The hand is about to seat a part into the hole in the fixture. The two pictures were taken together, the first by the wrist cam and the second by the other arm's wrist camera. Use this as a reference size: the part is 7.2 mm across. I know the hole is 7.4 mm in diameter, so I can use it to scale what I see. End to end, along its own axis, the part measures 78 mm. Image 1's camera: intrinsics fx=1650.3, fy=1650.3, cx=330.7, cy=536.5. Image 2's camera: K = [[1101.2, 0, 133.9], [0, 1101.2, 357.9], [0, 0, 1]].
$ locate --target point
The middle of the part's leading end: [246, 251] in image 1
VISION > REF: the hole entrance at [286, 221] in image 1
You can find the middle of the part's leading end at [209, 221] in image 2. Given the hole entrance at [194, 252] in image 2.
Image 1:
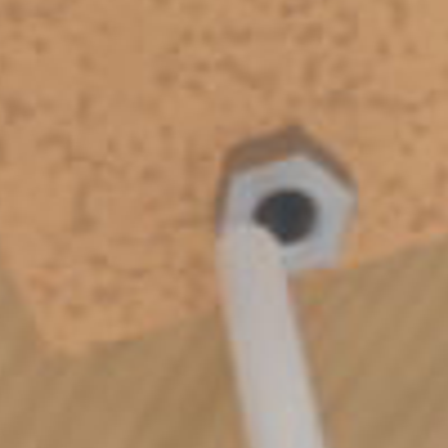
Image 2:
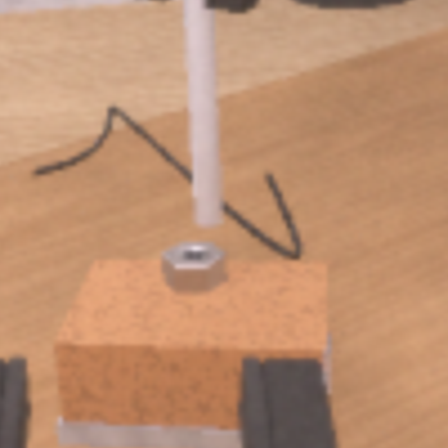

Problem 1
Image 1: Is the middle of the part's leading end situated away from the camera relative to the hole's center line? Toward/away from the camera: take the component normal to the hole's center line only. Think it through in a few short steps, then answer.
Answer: Image 1: tip at [246, 251], hole at [286, 221]
Image 2: tip at [209, 221], hole at [194, 252]
Let g be the gap along the axis, d the offset away from image 1's camera, and s the offset to the right in image 1
s ≈ -5.2 mm
In image 1 it looks 2.4 mm out along the axis: 0.5 g + 0.87 d + 0.02 s = 2.4
In image 2 it looks 7.9 mm out along the axis: 0.92 g + 0.37 d + 0.11 s = 7.9
Solving: g = 10.5 mm, d = -3.1 mm
Answer: no
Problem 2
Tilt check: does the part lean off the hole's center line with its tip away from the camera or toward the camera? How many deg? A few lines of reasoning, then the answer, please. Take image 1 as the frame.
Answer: If it were straight, the part would be seen about 31° from end-on
It's seen about 32° from end-on
Its back end leans 32 - 31 = 1° away from the camera, so its tip points toward the camera
Answer: 1° toward
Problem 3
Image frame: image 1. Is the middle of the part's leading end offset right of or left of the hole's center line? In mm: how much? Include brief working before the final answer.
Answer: Tip at [246, 251], hole at [286, 221]
Gap along the axis ≈ 10.5 mm
Pushed straight in, it lands at [239, 206]
Its miss has a component of 44.0 px left
Scale that way ≈ 8.44 px/mm
Offset = 44.0 / 8.44 = 5.2 mm
Answer: 5.2 mm left
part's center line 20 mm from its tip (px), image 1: [266, 353]
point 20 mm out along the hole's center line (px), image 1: [304, 312]
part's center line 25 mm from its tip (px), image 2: [204, 125]
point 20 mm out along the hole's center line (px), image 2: [191, 181]
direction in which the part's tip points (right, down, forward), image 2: [0.07, 0.89, 0.45]
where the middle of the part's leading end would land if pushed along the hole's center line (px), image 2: [209, 258]
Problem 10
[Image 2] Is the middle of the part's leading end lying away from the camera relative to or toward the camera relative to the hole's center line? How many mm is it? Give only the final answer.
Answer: 4.4 mm toward
